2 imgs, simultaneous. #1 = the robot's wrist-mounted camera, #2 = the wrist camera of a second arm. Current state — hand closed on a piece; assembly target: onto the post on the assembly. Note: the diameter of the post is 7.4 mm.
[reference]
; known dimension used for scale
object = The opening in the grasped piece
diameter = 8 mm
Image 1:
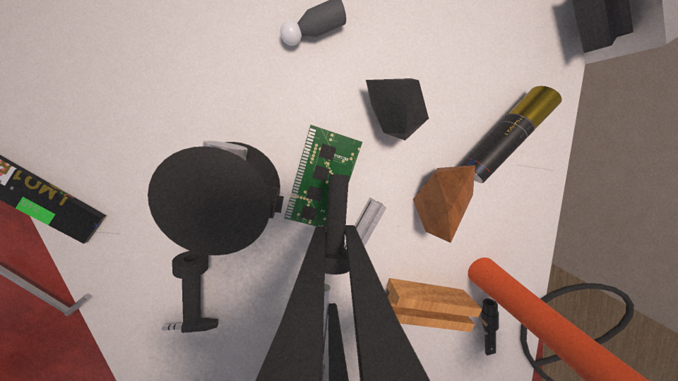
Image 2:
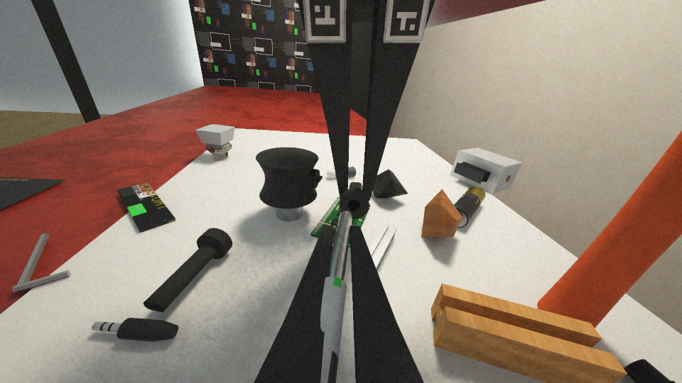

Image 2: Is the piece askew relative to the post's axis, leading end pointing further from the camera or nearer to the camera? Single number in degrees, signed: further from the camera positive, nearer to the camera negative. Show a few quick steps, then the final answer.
Leading end at (354, 205)
30 mm back along its center line: (355, 192)
If it were straight, that would be at (356, 186)
The difference has a component of 5.2 px further from the camera
At about 1.21 px/mm, that's 5.2 / 1.21 = 4.3 mm
Its back end leans asin(4.3 / 30) = 8° that way, so its leading end points nearer to the camera
Answer: -8

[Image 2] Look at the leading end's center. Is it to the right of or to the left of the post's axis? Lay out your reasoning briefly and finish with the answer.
Leading end at (354, 205), post at (346, 216)
Gap along the axis ≈ 12.7 mm
Pushed straight on, it lands at (352, 215)
Its miss has a component of 6.7 px to the right
Scale that way ≈ 1.71 px/mm
Offset = 6.7 / 1.71 = 3.9 mm
Answer: Right
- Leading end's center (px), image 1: (333, 267)
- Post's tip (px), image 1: (323, 287)
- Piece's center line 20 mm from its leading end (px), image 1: (335, 230)
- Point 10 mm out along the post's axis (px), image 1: (325, 270)
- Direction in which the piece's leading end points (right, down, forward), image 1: [-0.06, 1.00, 0.05]
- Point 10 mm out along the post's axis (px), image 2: (347, 208)
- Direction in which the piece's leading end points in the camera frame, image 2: [-0.08, 0.28, -0.96]
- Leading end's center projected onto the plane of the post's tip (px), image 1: (331, 288)
